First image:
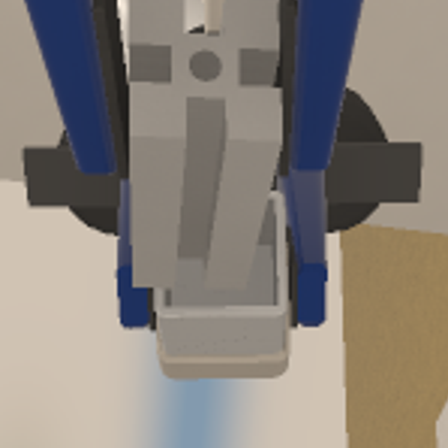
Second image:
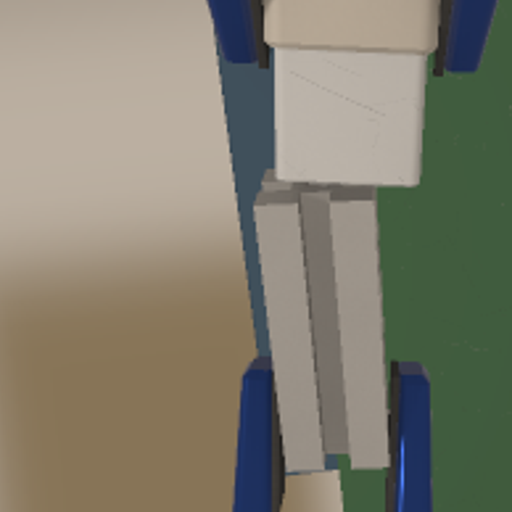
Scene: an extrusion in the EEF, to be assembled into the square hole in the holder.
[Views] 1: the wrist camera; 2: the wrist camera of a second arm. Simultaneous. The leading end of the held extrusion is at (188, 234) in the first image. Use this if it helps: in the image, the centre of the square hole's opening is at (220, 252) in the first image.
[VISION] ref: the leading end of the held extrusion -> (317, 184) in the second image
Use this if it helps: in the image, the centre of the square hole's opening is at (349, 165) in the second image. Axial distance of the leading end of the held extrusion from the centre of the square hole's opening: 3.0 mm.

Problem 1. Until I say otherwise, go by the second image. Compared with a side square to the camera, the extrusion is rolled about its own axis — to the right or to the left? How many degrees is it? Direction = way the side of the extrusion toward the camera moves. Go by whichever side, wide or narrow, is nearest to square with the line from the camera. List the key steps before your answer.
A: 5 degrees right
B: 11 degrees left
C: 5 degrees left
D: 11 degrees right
Across its tip, its midline runs from (260, 186) to (374, 181)
Square to the camera, that would run from (259, 188) to (374, 179)
So it's rolled about 5° to the left
Final answer: C

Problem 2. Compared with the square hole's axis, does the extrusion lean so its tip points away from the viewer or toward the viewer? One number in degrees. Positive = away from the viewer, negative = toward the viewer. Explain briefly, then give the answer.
Tip at (317, 184)
50 mm back along its center line: (338, 426)
If it were straight, that would be at (315, 430)
The difference has a component of 2.9 px away from the viewer
At about 2.55 px/mm, that's 2.9 / 2.55 = 1.1 mm
Its rear end leans asin(1.1 / 50) = 1° that way, so its tip points toward the viewer
Final answer: -1
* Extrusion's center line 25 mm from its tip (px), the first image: (195, 168)
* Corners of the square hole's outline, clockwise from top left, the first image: (163, 199), (275, 197), (278, 305), (164, 307)
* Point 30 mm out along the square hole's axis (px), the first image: (216, 170)
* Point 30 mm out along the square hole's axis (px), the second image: (346, 321)
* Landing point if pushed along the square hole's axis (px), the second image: (317, 167)
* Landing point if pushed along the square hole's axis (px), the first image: (189, 241)

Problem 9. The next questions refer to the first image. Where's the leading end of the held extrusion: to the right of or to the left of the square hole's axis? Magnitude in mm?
5.5 mm left

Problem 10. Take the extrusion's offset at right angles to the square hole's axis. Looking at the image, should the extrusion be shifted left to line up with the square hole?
No
